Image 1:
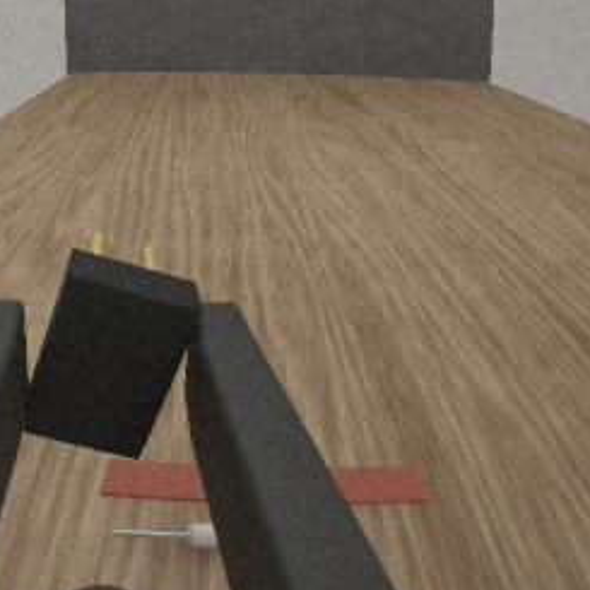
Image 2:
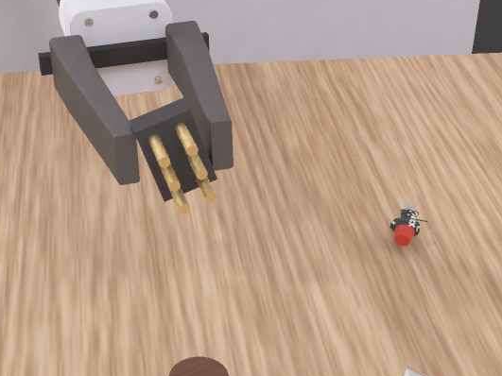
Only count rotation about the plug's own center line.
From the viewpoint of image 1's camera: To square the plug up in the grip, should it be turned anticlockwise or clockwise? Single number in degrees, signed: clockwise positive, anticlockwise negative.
-17
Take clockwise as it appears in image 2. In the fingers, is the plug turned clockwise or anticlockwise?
anticlockwise
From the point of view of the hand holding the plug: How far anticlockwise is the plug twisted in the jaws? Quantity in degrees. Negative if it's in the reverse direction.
-17
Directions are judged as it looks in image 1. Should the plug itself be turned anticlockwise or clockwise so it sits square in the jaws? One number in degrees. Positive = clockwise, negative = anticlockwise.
-17
